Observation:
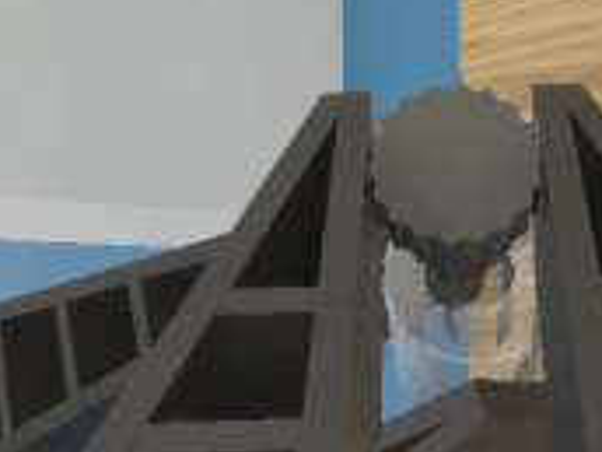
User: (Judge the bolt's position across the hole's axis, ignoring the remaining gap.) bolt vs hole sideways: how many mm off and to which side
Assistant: 1.9 mm, left
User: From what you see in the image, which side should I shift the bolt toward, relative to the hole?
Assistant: The right
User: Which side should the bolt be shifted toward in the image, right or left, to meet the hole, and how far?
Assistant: Right, 1.9 mm
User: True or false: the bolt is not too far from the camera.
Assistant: True
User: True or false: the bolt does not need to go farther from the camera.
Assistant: False
